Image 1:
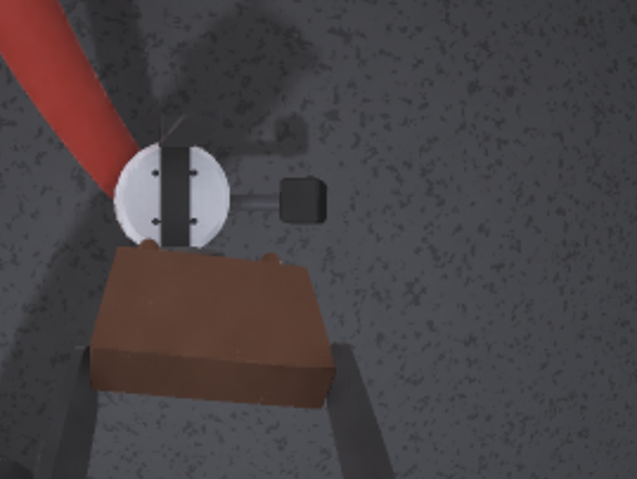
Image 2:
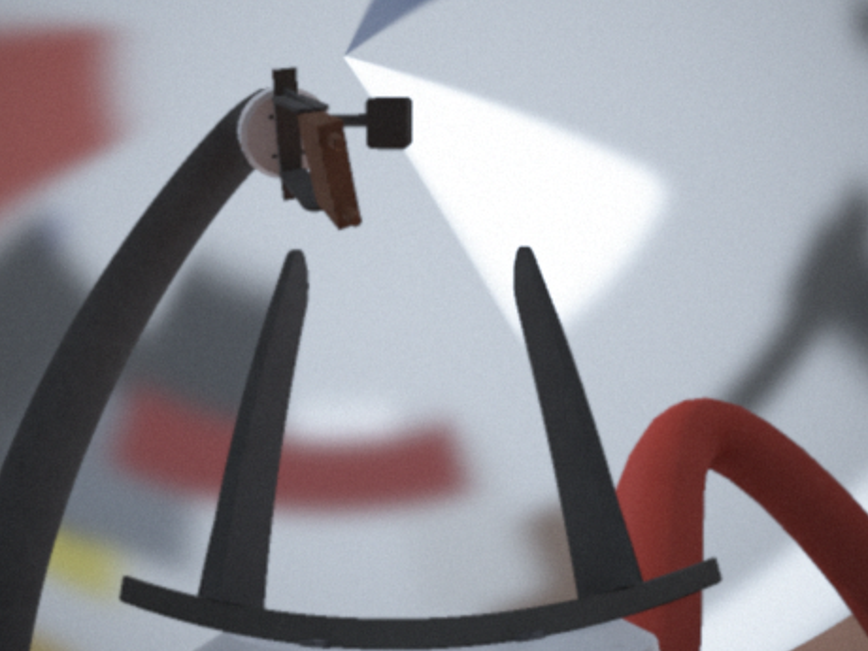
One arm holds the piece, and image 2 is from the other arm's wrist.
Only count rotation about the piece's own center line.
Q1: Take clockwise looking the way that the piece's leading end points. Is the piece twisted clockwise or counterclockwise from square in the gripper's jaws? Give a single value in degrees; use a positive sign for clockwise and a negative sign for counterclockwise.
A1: 8
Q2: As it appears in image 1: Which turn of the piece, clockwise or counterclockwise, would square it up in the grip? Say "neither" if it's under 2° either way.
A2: Counterclockwise
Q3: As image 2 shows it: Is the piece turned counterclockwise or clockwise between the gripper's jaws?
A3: Counterclockwise
